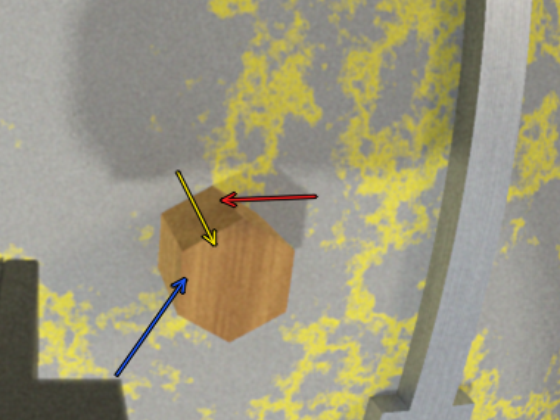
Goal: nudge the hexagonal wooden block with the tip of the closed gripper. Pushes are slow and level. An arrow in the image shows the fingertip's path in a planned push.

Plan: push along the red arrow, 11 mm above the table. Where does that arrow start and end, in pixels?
From [315, 196] to [222, 200]

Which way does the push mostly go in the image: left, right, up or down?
left

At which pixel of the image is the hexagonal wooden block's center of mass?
[221, 260]

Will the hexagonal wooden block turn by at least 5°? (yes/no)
yes
